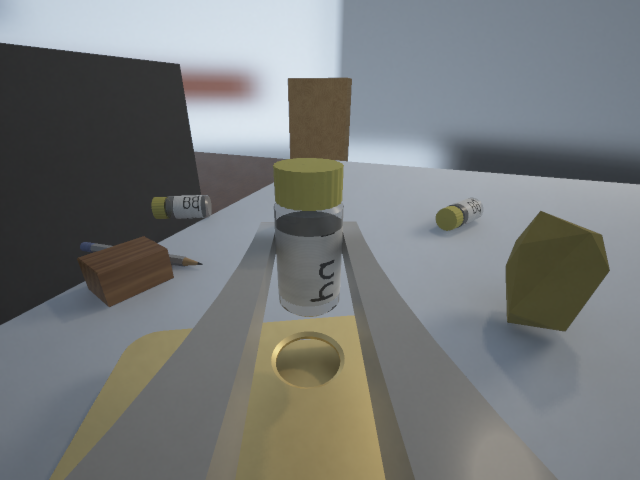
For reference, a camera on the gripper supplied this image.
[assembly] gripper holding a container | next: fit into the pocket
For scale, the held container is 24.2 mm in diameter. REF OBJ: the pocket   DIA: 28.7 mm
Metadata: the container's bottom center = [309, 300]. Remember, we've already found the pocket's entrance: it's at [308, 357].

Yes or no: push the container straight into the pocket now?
Yes. It's lined up and straight, so slide it straight in.

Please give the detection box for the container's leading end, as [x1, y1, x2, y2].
[284, 286, 334, 317]

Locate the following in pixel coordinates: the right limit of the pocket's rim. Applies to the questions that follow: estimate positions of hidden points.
[340, 356]

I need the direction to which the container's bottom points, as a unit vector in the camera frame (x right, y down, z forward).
[-0.01, 0.90, 0.43]

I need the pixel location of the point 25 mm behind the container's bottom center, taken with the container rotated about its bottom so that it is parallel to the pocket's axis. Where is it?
[309, 245]

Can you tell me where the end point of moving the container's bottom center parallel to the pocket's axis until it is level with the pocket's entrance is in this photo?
[309, 355]
